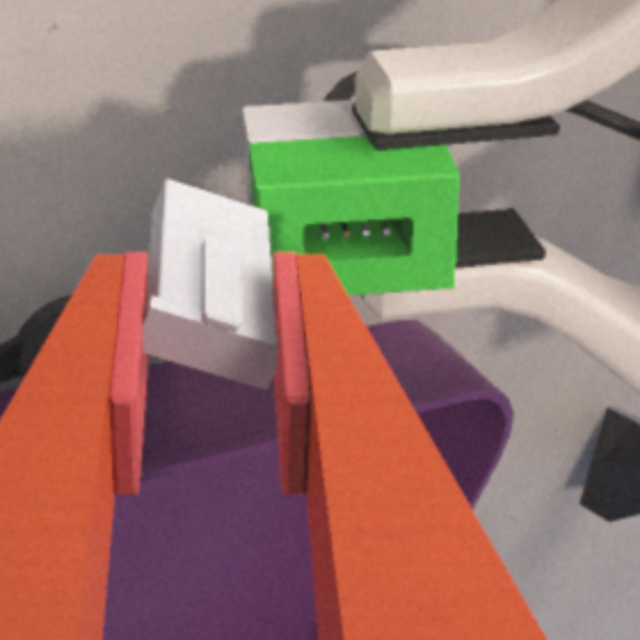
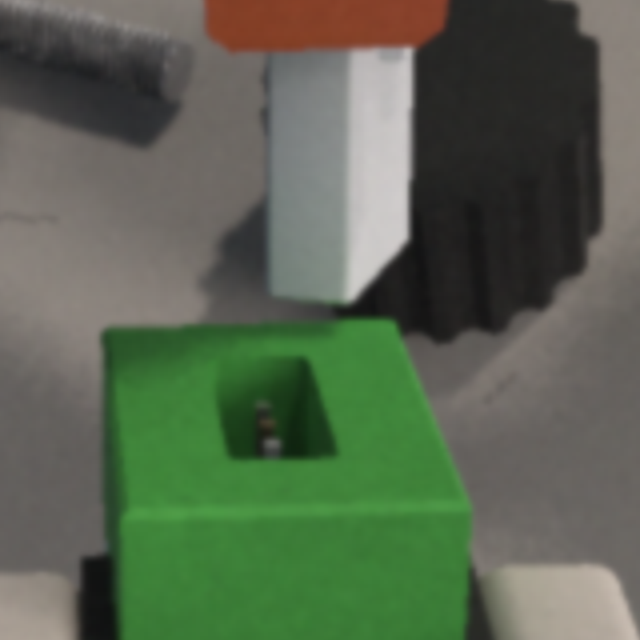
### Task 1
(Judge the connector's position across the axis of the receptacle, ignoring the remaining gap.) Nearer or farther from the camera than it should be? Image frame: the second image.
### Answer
farther
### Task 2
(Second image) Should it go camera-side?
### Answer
Yes.
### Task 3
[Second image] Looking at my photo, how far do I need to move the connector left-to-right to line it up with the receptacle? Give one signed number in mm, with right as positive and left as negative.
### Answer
-3.5 mm
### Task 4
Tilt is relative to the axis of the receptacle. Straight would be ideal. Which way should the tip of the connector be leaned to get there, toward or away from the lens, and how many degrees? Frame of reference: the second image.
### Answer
Away from the lens, 3°
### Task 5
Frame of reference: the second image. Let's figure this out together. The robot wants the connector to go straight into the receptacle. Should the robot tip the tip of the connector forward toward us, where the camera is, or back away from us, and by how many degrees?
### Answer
Back away from us, 3 degrees.
